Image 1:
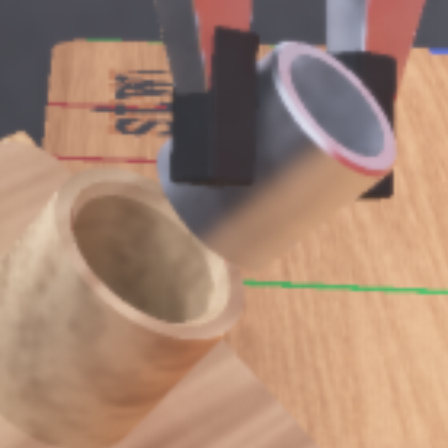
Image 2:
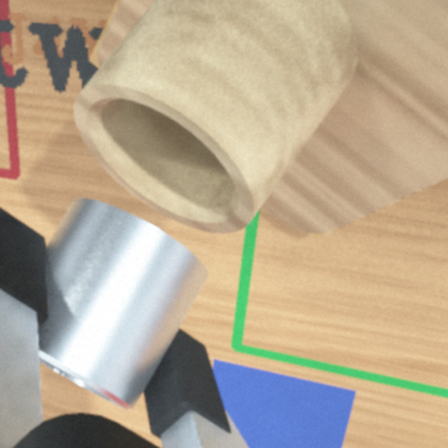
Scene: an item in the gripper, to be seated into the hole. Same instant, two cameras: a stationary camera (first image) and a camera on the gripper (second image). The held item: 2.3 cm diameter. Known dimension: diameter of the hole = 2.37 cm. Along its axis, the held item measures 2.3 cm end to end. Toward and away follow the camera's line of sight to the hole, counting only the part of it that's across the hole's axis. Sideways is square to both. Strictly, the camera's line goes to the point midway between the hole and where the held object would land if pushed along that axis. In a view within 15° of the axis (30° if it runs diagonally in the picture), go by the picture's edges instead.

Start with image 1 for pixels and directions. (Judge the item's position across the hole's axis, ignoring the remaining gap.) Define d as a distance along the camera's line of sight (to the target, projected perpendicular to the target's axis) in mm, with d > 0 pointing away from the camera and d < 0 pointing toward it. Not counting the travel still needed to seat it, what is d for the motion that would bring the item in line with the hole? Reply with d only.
-4
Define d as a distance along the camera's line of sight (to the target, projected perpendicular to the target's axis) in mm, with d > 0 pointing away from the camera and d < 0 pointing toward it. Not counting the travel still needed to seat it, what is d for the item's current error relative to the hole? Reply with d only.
4
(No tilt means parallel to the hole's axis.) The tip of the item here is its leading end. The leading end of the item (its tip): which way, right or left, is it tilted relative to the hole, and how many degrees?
Left, 8°
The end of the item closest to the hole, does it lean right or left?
It leans left.
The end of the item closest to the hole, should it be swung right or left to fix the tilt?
It should be swung right.
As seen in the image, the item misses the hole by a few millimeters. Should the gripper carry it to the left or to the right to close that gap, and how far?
To the left, 3 mm
